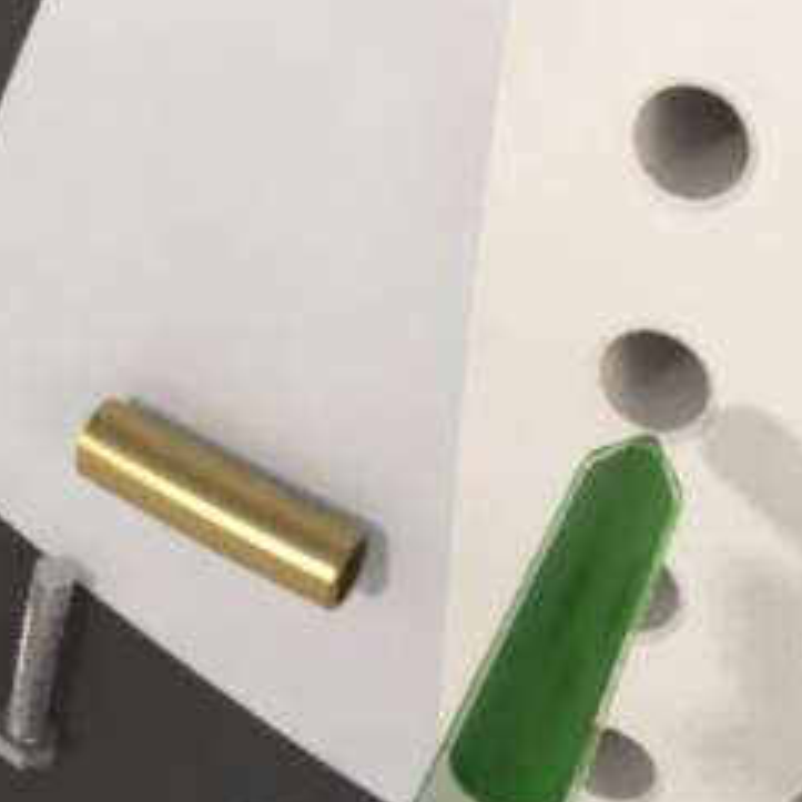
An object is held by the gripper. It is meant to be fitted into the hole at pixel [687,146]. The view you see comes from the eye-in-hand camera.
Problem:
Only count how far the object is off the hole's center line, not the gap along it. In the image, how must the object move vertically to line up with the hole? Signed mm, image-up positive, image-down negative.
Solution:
+30 mm

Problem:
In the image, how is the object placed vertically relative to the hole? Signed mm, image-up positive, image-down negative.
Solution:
-30 mm

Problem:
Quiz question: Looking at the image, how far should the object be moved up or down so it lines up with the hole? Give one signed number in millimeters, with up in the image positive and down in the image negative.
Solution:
+30 mm

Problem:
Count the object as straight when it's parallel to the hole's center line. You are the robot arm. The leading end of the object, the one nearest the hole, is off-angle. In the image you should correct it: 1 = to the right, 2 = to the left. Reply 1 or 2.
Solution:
1

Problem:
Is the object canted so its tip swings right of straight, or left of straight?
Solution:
Left

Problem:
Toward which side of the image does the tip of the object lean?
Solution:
Left

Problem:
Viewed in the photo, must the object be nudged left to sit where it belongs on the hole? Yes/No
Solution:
No
